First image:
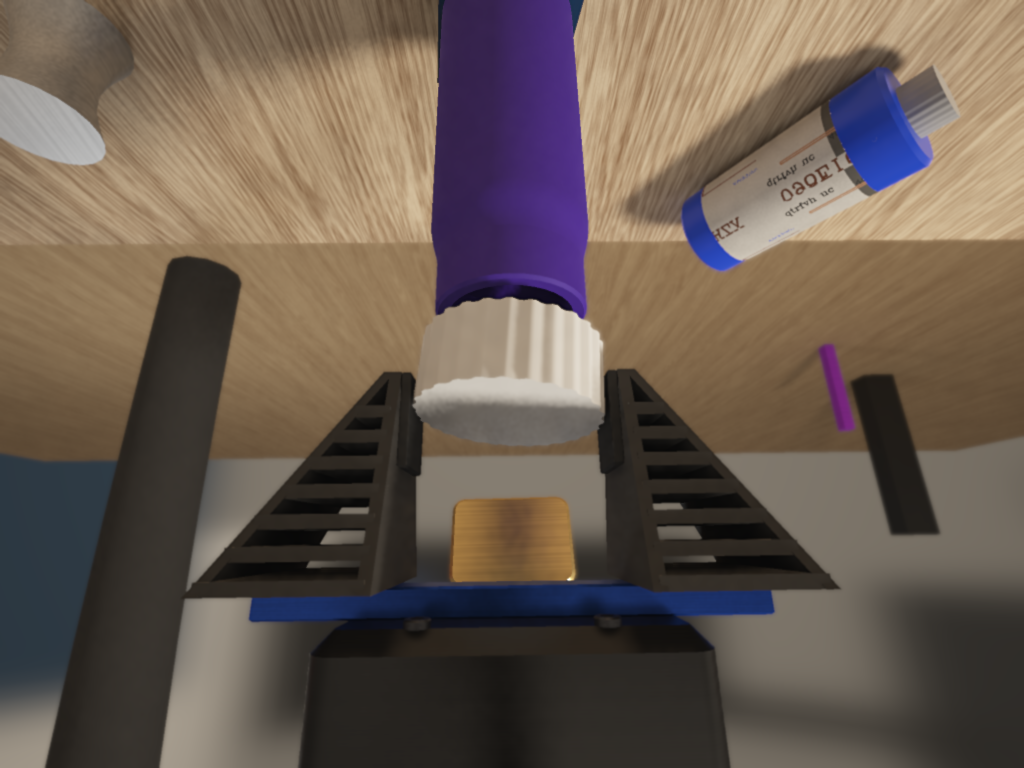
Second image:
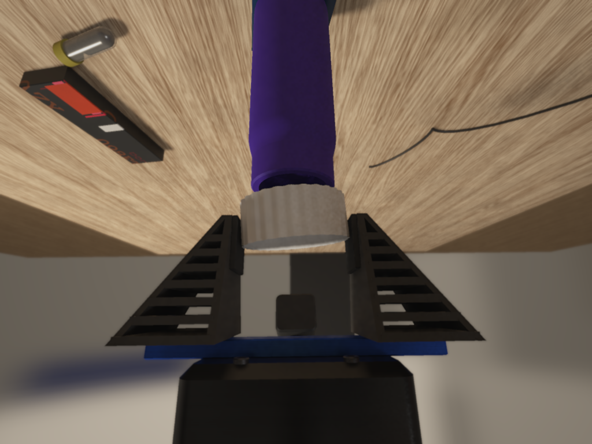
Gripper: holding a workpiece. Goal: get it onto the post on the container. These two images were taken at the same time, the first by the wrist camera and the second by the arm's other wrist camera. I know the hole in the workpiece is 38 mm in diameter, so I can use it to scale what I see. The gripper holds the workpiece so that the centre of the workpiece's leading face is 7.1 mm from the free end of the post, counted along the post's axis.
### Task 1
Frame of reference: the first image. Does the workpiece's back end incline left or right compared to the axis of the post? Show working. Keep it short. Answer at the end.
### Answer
Leading end at (512, 349)
10 mm back along its center line: (510, 386)
If it were straight, that would be at (513, 388)
The difference has a component of 3.1 px left
At about 4.24 px/mm, that's 3.1 / 4.24 = 0.7 mm
Its back end leans asin(0.7 / 10) = 4° that way, so its leading end points right
So: left

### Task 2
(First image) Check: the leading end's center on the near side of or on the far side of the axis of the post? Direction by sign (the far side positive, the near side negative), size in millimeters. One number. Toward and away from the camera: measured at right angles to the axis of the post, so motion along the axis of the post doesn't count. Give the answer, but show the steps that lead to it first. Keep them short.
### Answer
The first image: leading end at (512, 349), post at (511, 317)
The second image: leading end at (292, 201), post at (292, 189)
Let g be the gap along the axis, d the offset away from the first image's camera, and s the offset to the right in the first image
s ≈ 0.3 mm
In the first image it looks 7.8 mm out along the axis: 0.89 g + 0.46 d = 7.8
In the second image it looks 5.2 mm out along the axis: 0.91 g - 0.41 d = 5.2
Solving: g = 7.1 mm, d = 3.2 mm
So: 3.2

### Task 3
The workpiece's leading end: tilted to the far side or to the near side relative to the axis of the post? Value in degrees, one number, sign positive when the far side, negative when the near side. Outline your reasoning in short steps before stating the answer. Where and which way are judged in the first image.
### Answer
If it were straight, the workpiece would be seen about 67° from end-on
It's seen about 61° from end-on
Its back end leans 67 - 61 = 6° to the near side, so its leading end points to the far side
So: 6
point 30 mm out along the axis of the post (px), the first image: (512, 439)
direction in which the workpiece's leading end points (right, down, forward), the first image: [0.06, -0.91, 0.42]
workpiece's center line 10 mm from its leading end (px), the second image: (294, 224)
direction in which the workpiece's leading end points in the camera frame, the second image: [-0.09, -0.98, 0.20]
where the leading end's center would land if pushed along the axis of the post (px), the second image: (292, 186)
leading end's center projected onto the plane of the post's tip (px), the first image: (512, 323)

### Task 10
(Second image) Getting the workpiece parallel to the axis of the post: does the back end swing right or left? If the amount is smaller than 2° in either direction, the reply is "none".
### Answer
left

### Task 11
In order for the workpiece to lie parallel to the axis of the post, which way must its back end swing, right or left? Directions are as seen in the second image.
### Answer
left
